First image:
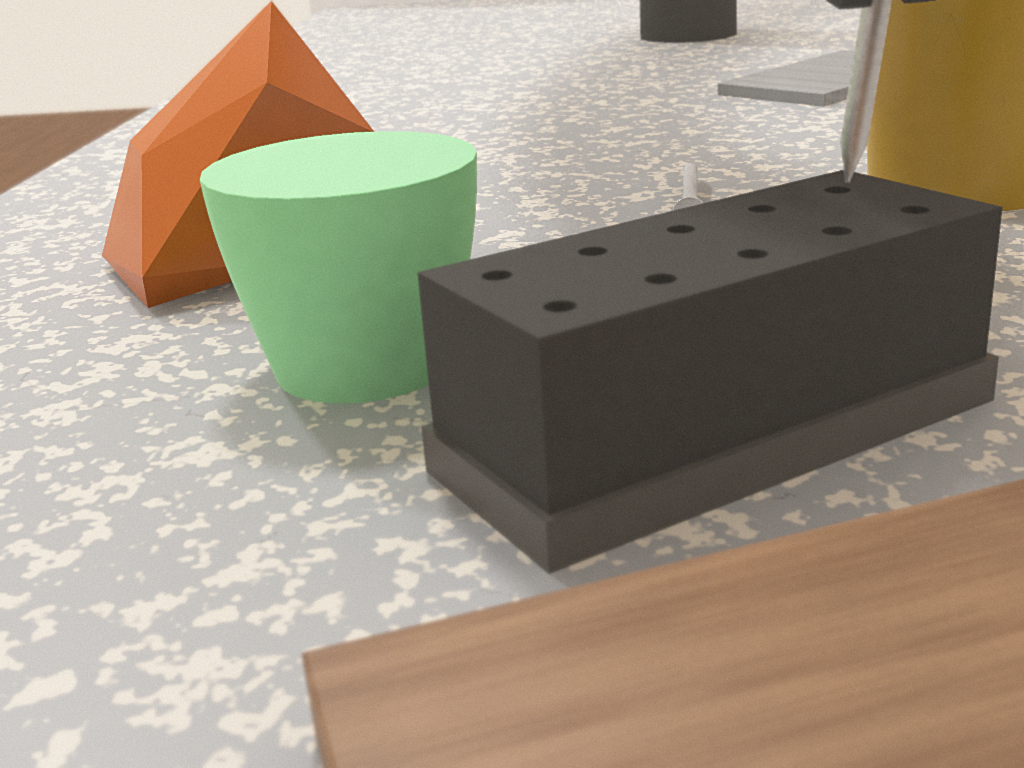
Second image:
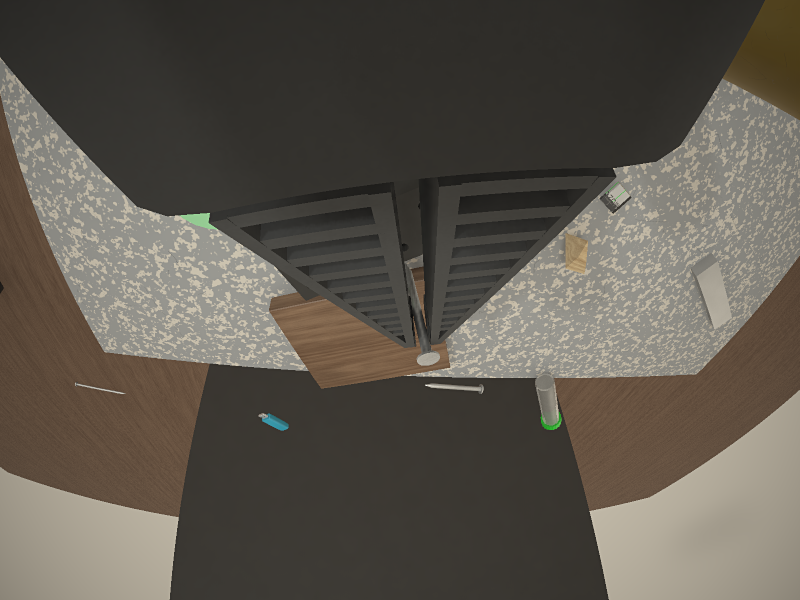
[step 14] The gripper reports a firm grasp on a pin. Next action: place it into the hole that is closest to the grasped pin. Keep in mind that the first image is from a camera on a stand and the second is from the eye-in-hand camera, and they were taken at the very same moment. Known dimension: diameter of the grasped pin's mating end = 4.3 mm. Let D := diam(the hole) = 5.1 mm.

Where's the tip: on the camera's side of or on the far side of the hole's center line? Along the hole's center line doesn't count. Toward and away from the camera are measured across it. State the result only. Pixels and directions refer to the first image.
Camera's side
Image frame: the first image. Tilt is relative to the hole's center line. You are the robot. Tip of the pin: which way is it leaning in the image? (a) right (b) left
b
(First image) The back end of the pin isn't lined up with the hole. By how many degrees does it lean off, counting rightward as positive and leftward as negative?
+6°
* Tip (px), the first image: (847, 182)
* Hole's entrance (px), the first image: (837, 230)
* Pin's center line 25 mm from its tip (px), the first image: (873, 25)
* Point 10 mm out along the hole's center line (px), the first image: (840, 172)
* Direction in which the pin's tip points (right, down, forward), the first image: [-0.04, 0.90, 0.44]
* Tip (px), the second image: (405, 263)
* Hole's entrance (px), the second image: (403, 247)
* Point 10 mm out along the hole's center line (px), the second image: (405, 260)
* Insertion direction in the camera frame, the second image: [-0.06, -0.73, 0.68]
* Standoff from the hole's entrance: 9.1 mm
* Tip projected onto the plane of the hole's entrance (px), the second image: (403, 251)
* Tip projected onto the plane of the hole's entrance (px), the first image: (844, 235)
